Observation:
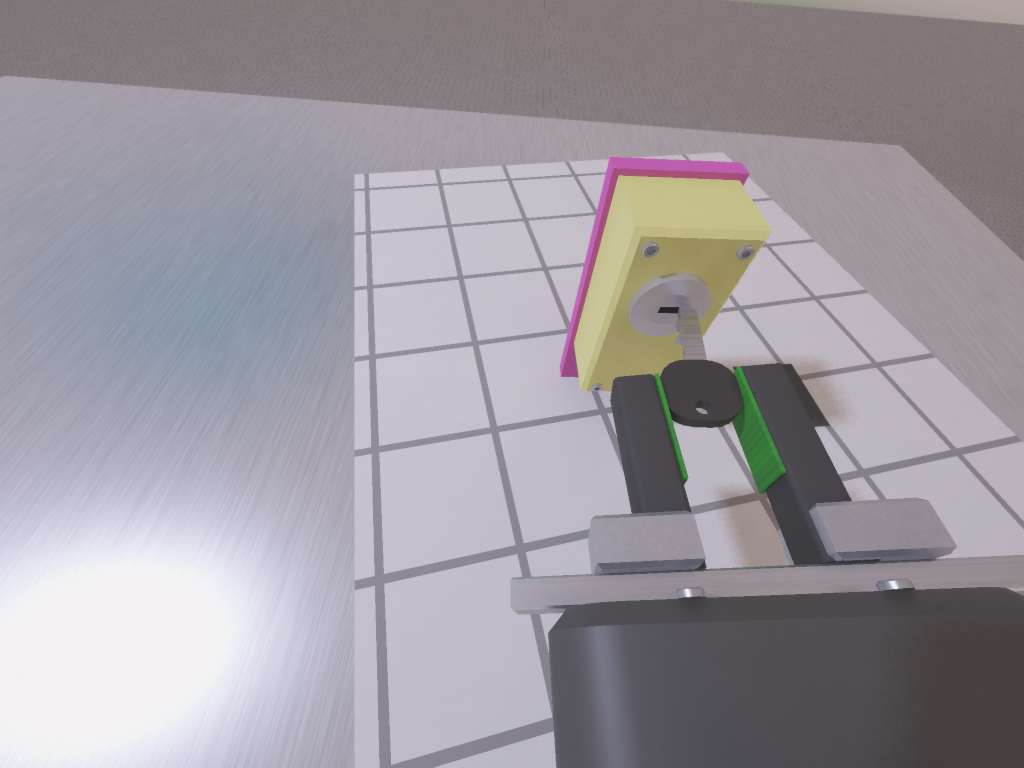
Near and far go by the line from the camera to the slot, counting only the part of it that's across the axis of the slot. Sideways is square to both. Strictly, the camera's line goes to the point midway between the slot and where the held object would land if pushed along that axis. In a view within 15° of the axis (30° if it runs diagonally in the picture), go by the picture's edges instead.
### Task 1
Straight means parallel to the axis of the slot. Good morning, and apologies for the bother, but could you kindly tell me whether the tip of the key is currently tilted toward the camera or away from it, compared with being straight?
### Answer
Away

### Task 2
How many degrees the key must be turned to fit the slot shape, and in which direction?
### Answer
10° clockwise

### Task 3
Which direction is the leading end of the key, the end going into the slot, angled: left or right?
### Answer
right

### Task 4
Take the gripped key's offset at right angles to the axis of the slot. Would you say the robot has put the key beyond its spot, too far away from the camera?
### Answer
No

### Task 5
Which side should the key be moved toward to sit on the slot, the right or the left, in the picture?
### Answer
left
